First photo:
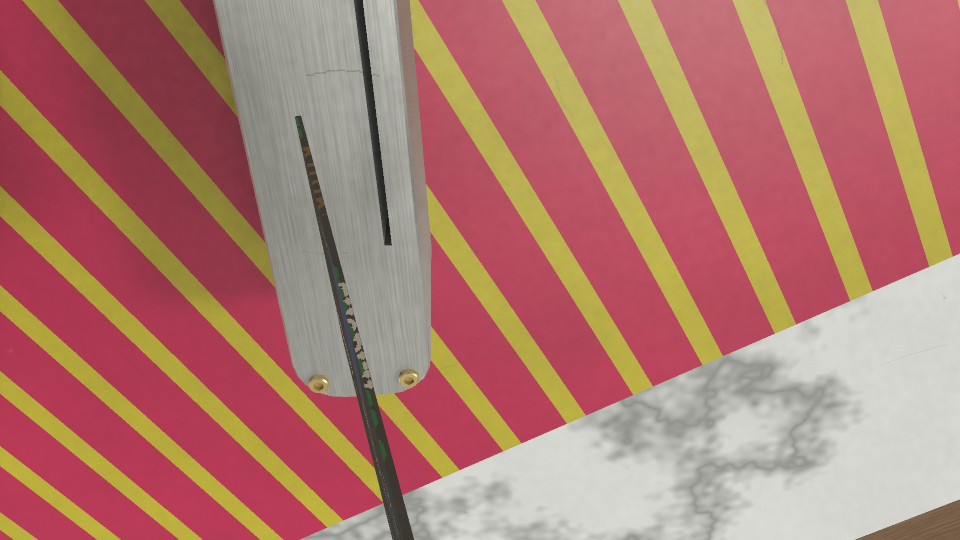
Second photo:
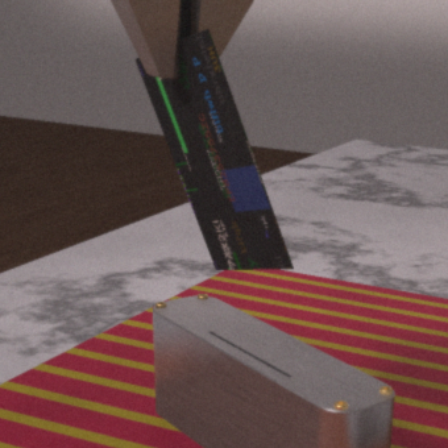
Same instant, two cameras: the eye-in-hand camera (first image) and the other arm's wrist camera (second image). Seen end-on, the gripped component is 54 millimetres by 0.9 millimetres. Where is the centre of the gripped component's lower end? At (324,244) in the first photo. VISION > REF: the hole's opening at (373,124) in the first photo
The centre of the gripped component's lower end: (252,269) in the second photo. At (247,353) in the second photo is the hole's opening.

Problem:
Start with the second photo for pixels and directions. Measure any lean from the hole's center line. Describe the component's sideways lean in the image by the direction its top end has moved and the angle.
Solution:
Left, 20°
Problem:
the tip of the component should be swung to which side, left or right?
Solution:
left
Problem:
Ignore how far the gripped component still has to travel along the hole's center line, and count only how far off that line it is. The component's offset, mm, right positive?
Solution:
1.6 mm
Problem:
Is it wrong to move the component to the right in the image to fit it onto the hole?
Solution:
Yes
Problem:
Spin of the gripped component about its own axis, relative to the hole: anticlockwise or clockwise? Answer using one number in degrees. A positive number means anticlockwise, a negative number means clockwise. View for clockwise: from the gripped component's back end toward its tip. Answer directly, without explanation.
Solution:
0
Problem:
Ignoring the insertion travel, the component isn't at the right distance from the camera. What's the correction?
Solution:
Bring it closer to the camera.
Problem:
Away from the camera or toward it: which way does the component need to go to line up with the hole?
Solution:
toward
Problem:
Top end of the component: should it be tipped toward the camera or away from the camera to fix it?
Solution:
toward
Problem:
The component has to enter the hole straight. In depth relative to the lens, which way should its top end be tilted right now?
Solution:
Toward the lens
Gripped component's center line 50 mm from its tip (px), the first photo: (394,517)
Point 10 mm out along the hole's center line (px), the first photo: (370,147)
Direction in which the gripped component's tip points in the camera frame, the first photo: [-0.30, -0.72, 0.62]
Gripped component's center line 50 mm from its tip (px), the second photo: (205,143)
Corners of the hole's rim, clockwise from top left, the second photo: (208,332), (211,331), (291,375), (287,376)
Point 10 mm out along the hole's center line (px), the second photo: (247,328)
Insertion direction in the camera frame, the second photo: [-0.06, 0.93, 0.35]
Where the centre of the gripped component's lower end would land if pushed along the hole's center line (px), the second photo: (251,343)
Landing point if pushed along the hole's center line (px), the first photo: (341,161)
